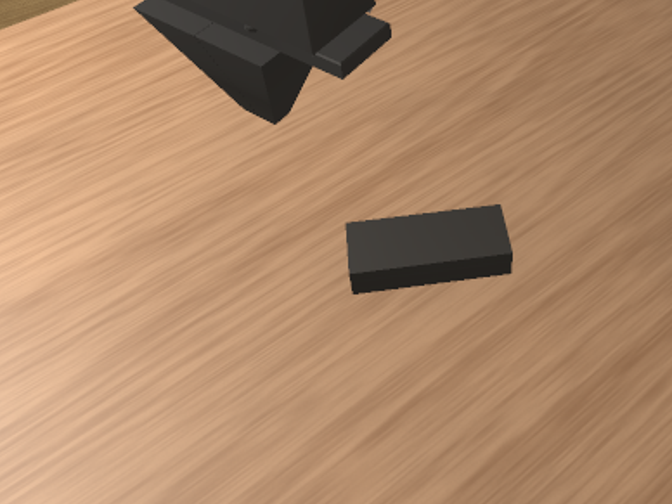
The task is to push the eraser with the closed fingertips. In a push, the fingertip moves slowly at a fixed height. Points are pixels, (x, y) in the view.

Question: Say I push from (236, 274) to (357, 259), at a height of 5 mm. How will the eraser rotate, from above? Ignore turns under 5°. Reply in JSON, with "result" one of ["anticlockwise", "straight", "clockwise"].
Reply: {"result": "straight"}
